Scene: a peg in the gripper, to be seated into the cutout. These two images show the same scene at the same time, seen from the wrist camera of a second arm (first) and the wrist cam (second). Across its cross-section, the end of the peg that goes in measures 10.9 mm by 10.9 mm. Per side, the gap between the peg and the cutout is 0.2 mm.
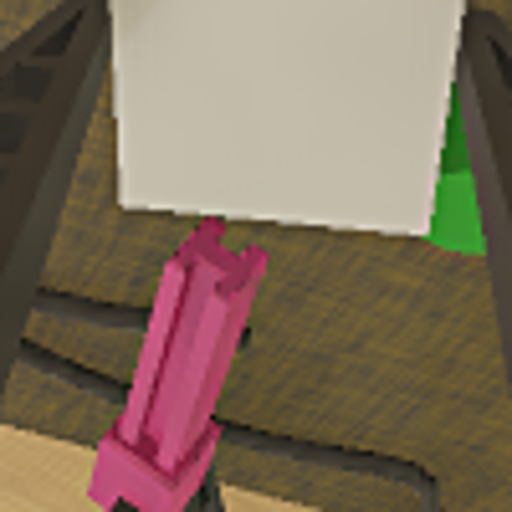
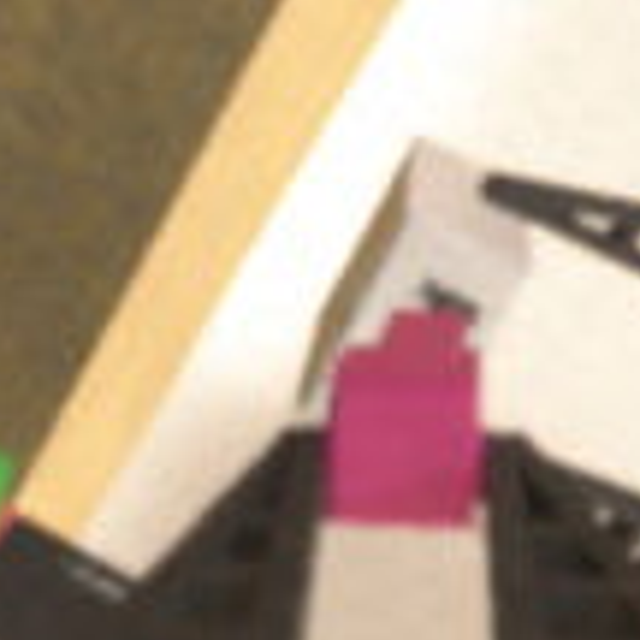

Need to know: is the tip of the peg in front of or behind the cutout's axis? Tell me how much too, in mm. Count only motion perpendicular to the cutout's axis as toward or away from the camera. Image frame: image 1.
behind, 2.6 mm
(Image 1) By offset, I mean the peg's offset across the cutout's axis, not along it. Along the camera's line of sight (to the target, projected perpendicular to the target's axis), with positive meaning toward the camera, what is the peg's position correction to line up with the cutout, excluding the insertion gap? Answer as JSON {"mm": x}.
{"mm": 2.6}
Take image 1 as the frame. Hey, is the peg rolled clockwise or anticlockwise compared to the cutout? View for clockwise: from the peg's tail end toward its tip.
anticlockwise
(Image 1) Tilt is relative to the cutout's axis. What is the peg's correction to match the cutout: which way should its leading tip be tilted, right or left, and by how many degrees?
Left, 10 degrees
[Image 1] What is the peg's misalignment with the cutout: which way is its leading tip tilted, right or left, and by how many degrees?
Right, 10 degrees
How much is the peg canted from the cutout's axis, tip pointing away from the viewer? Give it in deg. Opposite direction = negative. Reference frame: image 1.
-8
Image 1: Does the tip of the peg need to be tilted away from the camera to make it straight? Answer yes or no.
yes
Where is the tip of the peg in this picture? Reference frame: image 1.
[219, 256]
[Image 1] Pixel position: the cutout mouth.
[239, 170]
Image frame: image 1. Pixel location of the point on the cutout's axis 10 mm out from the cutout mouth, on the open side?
[237, 220]
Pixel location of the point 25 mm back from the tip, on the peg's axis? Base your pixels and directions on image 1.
[191, 341]
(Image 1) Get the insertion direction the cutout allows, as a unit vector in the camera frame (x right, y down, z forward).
[0.00, -0.75, -0.66]
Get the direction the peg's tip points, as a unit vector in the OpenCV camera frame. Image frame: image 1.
[0.16, -0.64, -0.75]
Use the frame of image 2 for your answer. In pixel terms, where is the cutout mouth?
[435, 323]
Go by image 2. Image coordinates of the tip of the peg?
[428, 346]
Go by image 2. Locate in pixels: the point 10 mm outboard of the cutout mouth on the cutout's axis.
[434, 344]
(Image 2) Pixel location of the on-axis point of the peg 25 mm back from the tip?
[422, 371]
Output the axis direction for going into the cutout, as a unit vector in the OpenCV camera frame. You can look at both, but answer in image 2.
[0.12, -0.40, 0.91]
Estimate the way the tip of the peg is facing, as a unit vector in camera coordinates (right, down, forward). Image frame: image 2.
[0.14, -0.20, 0.97]
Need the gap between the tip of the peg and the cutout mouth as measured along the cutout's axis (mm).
20.8 mm
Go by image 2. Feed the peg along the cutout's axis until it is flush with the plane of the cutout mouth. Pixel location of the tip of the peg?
[430, 301]
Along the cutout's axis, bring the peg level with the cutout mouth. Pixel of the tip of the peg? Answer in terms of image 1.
[220, 155]
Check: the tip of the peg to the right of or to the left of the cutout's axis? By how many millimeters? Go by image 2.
left, 0.9 mm
